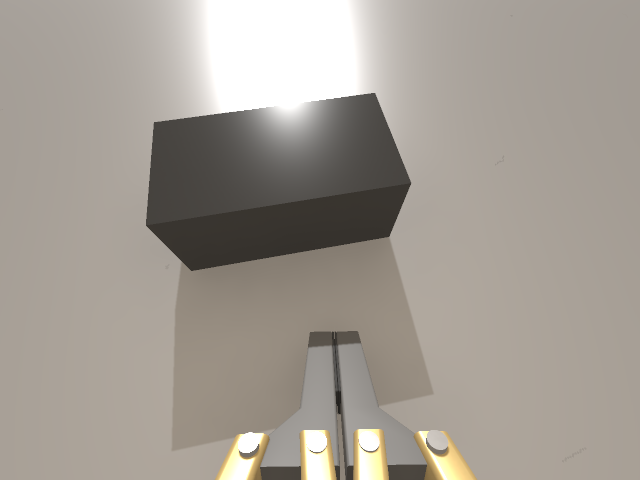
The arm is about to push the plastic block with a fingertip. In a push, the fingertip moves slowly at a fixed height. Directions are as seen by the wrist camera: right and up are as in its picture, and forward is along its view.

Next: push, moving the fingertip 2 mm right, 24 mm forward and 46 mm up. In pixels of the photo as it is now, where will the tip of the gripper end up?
[336, 216]

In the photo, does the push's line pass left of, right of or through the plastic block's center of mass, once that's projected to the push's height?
Right of it

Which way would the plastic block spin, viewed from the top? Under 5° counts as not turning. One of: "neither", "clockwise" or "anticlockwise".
anticlockwise
